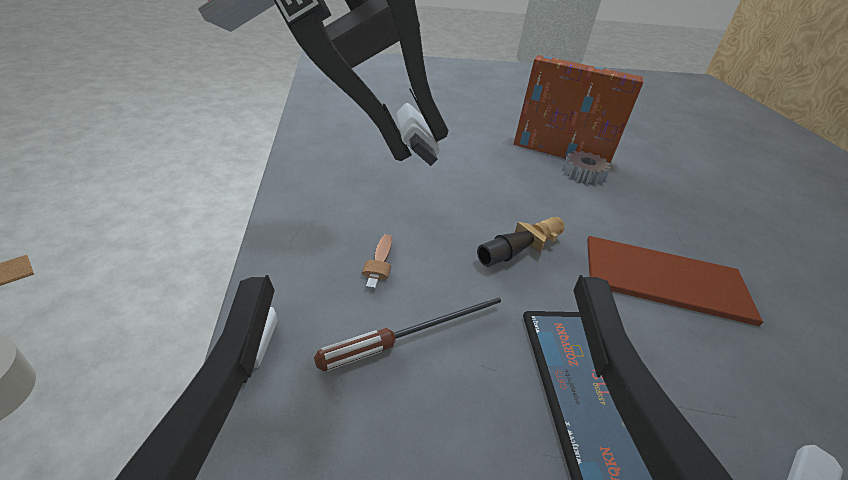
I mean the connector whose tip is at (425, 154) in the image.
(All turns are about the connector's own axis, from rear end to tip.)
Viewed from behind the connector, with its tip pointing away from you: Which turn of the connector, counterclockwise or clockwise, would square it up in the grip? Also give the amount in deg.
counterclockwise, 19 degrees
